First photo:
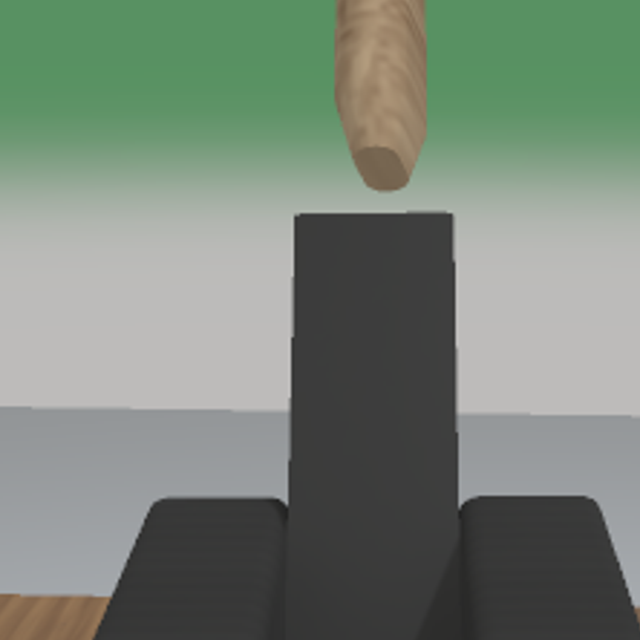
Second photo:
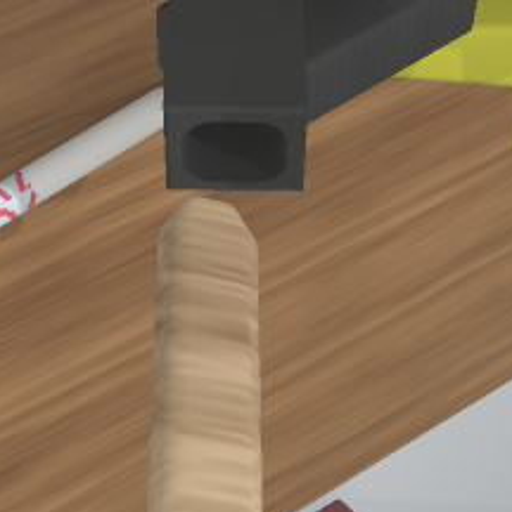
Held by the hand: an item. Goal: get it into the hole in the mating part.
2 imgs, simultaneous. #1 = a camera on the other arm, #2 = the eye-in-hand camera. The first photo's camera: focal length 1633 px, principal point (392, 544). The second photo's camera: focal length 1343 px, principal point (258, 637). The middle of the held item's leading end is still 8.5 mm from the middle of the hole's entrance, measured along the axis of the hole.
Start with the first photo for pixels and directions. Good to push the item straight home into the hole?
Not yet. Roll the item 15.8 degrees counterclockwise, as seen from its rear end. Shift the item 2.3 mm toward the camera. Then guide it straight in.
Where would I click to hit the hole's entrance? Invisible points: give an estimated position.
(376, 266)
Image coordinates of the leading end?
(381, 169)
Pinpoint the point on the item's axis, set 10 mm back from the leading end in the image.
(381, 40)
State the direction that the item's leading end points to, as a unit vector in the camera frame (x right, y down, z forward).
[0.00, 0.93, -0.36]
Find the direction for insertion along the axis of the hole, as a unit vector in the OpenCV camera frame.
[0.00, 0.93, -0.36]
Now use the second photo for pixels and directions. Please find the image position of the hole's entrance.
(235, 152)
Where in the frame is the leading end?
(208, 213)
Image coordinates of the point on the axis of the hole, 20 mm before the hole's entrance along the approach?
(235, 308)
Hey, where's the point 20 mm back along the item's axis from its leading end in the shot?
(206, 382)
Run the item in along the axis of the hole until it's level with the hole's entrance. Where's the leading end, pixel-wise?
(209, 150)
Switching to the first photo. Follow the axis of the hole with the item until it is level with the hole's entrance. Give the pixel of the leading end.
(381, 286)
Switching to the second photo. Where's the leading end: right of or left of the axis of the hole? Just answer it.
Left
